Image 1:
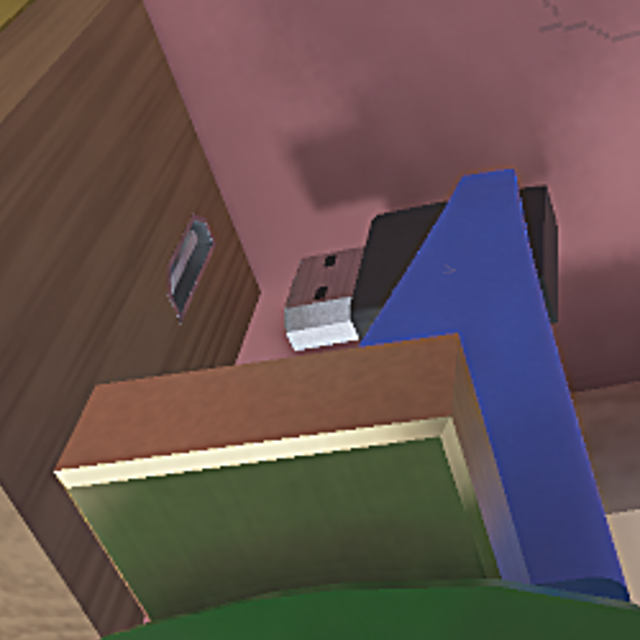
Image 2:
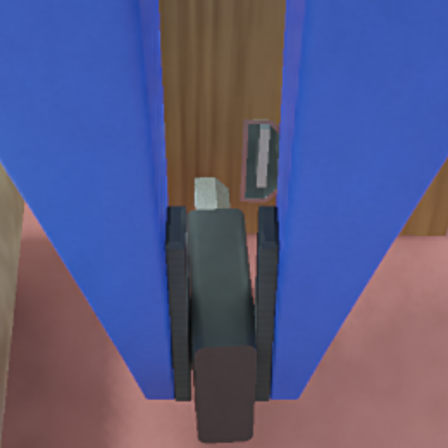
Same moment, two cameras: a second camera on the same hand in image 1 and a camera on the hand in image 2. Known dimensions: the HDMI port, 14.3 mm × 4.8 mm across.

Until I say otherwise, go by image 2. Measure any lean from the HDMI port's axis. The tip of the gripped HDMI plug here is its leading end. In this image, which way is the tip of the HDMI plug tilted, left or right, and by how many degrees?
Left, 3.4 degrees
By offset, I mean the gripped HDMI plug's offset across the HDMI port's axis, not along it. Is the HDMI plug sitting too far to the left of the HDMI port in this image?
Yes
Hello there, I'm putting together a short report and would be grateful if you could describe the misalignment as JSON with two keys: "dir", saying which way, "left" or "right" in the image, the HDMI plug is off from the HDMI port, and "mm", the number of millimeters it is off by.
{"dir": "left", "mm": 7.3}
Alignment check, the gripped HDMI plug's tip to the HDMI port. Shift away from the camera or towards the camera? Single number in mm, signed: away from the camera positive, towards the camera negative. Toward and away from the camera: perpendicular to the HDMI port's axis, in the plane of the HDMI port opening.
0.5
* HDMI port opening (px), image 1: [189, 260]
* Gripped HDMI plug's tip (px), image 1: [298, 297]
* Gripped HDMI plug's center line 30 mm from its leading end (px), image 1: [543, 251]
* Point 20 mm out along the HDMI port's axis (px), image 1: [358, 234]
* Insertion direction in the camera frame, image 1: [-0.99, 0.15, 0.07]
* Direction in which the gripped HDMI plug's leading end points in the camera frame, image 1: [-0.98, 0.18, 0.12]
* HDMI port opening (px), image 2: [263, 162]
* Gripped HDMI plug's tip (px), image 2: [211, 214]
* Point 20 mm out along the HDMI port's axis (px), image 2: [267, 266]
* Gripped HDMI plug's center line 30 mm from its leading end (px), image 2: [225, 391]
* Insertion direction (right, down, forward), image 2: [0.00, -0.80, 0.61]
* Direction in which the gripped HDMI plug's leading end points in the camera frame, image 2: [-0.06, -0.78, 0.62]
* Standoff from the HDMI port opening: 10.7 mm
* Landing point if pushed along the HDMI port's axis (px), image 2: [212, 161]
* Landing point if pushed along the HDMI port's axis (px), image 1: [211, 310]
